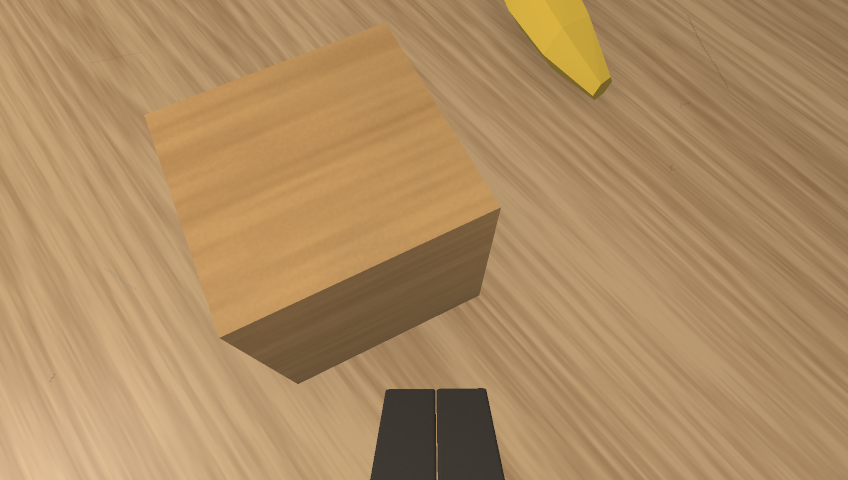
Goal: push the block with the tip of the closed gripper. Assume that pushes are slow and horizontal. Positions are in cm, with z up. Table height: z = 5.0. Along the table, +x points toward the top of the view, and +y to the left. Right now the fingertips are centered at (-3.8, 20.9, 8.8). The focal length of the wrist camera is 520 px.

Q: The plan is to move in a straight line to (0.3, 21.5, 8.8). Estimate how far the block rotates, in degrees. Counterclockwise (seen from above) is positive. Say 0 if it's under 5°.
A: 15

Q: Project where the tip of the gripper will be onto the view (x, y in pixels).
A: (409, 216)

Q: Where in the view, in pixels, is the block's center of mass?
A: (337, 219)

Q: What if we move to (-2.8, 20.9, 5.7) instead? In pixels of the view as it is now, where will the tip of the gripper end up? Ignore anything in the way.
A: (435, 379)

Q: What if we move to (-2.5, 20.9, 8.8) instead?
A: (435, 340)
